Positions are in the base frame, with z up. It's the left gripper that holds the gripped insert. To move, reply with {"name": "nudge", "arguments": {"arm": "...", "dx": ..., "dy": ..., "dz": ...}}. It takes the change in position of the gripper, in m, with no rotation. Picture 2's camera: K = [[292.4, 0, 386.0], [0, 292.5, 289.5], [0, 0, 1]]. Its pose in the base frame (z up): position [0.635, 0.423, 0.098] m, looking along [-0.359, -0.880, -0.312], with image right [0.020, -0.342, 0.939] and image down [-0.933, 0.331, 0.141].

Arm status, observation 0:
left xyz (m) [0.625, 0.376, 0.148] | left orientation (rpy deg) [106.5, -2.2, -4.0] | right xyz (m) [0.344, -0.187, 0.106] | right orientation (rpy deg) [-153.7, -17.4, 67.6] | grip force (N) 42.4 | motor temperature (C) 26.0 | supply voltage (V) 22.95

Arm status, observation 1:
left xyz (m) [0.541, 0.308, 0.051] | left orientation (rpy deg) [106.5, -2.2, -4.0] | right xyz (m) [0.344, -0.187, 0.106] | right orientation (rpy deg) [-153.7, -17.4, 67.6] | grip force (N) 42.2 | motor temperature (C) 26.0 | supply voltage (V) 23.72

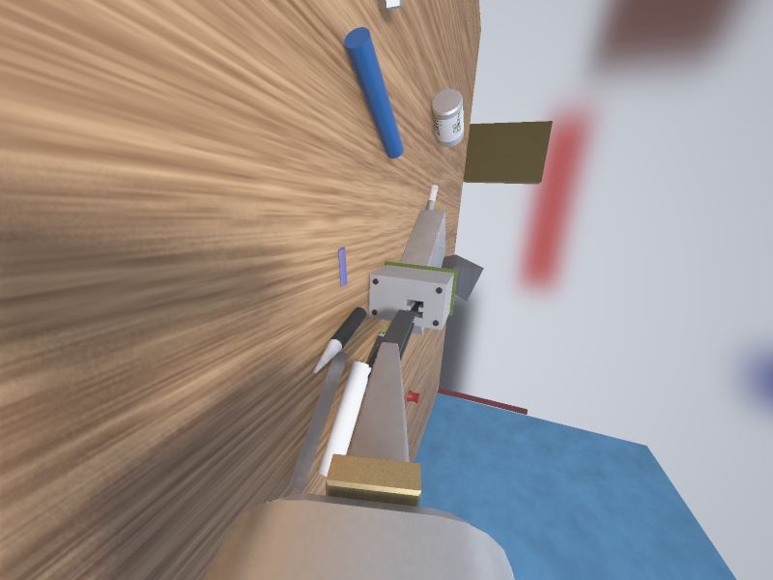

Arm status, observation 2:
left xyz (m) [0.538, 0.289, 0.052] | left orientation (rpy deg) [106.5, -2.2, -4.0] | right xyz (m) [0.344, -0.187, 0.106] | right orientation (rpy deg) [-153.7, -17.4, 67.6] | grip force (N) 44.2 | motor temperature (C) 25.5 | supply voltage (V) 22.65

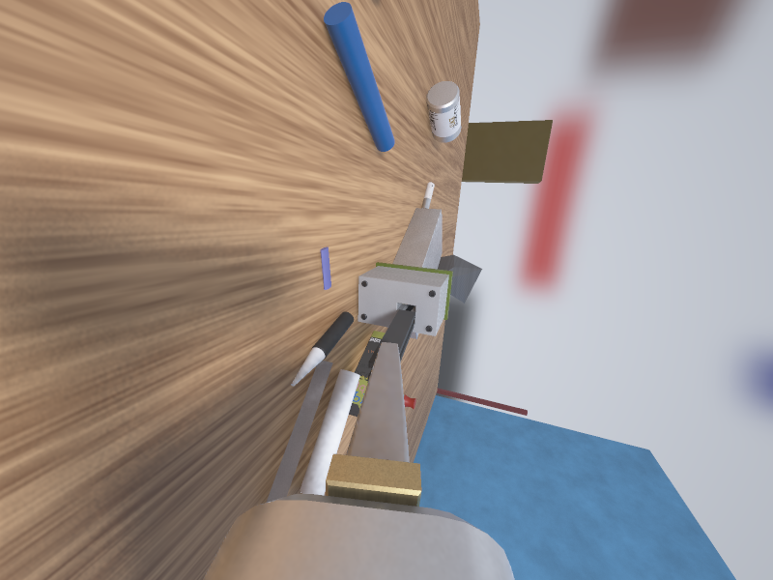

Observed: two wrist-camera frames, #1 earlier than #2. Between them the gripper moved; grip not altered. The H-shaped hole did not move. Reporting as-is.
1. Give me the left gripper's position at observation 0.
[0.625, 0.376, 0.148]
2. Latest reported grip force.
44.2 N
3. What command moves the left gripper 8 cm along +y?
{"name": "nudge", "arguments": {"arm": "left", "dx": 0.000, "dy": 0.080, "dz": 0.000}}
